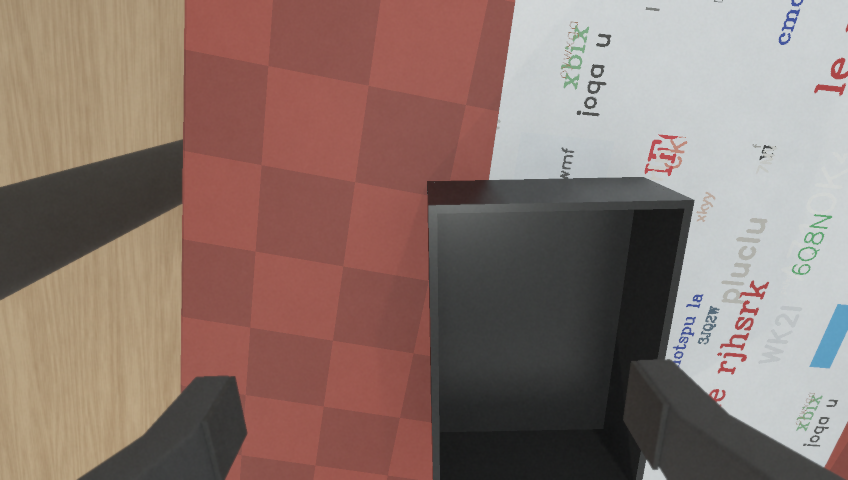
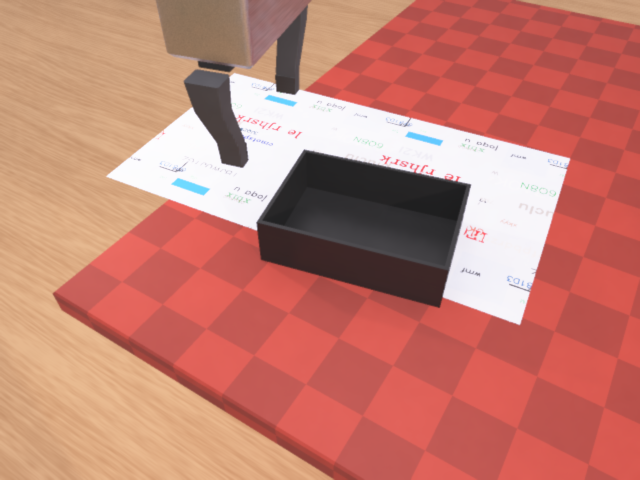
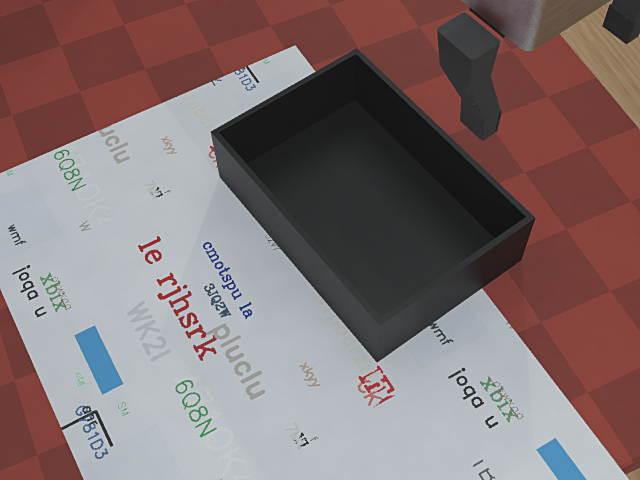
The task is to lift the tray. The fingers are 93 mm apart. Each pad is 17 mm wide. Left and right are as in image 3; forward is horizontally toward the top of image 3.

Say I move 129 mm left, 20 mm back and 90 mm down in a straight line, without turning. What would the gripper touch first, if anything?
Nothing
